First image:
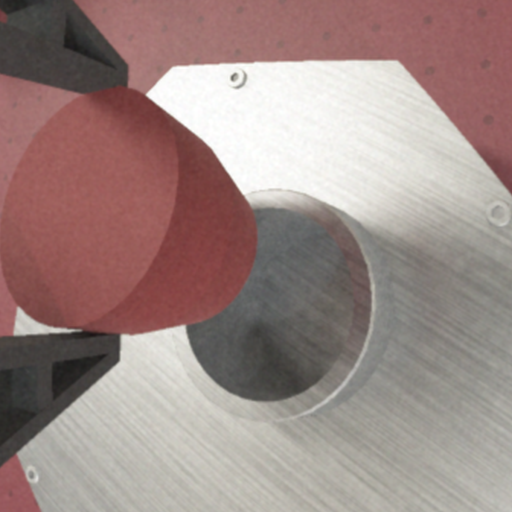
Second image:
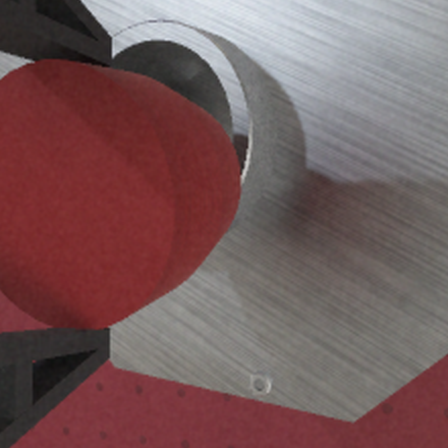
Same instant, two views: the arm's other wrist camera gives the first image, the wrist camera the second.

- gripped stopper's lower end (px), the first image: (192, 248)
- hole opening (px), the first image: (262, 304)
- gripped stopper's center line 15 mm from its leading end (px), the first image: (128, 223)
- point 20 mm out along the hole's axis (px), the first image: (188, 294)
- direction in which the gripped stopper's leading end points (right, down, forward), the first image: [0.52, 0.23, 0.82]
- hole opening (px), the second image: (151, 135)
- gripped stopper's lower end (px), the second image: (171, 179)
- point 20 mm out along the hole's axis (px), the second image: (67, 127)
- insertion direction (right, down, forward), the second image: [0.48, -0.08, 0.88]
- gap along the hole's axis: 7.9 mm
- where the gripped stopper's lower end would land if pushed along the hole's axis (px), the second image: (198, 179)
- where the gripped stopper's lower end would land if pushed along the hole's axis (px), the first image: (219, 255)

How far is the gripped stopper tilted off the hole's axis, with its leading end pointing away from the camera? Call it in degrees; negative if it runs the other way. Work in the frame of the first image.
-2

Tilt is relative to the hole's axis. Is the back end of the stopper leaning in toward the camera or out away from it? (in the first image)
away

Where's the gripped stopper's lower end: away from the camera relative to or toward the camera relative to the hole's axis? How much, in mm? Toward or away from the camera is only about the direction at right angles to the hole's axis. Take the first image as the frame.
9.8 mm away

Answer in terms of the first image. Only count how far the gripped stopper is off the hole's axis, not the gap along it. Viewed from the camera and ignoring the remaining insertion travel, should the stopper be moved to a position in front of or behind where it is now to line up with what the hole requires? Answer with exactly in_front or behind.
in_front

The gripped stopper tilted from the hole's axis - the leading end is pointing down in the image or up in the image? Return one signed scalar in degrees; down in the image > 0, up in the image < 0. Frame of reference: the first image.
6

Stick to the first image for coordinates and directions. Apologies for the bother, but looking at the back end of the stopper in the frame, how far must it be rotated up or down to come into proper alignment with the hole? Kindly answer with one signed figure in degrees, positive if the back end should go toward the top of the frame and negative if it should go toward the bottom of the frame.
-6°

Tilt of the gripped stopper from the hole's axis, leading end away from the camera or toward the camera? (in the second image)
away
